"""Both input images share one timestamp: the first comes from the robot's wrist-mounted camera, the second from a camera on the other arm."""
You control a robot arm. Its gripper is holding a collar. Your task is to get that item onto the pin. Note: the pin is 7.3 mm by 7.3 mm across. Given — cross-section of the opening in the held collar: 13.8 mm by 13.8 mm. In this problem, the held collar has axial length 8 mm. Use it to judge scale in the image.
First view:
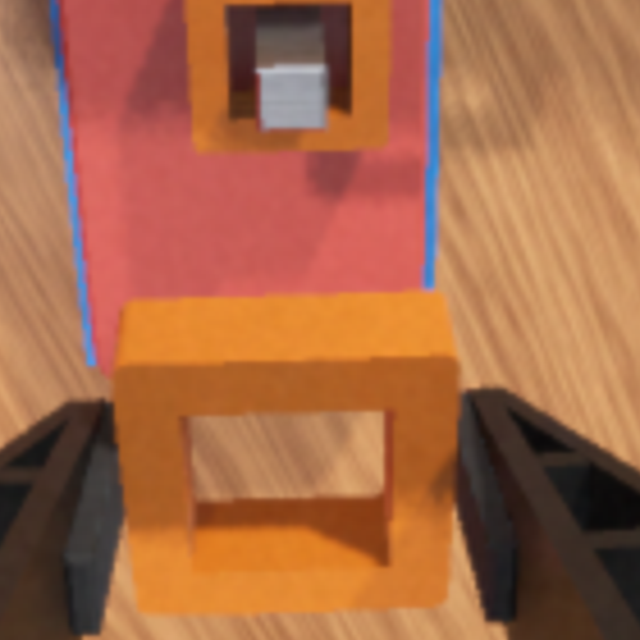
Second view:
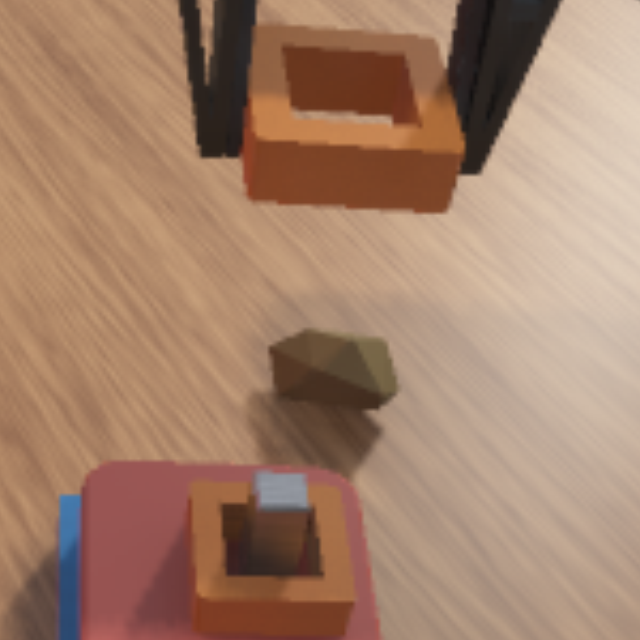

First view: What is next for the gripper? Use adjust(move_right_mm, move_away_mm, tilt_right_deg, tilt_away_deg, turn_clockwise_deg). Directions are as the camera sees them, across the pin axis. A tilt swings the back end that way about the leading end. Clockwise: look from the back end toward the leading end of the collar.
adjust(1.4, 0.1, 0, 0, 0)
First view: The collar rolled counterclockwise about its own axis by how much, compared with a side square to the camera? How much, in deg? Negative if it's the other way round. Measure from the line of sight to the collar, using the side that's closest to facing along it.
-0.1
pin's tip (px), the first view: [291, 101]
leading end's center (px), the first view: [287, 424]
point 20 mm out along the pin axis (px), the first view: [295, 193]
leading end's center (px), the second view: [338, 148]
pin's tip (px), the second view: [281, 489]
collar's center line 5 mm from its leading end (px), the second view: [345, 109]
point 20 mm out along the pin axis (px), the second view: [303, 381]
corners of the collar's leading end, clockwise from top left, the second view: [232, 84], [421, 98], [450, 216], [245, 203]
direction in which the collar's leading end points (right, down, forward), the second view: [-0.13, 0.64, 0.75]
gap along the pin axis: 54.8 mm
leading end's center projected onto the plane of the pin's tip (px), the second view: [271, 488]
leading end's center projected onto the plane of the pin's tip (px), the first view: [277, 100]
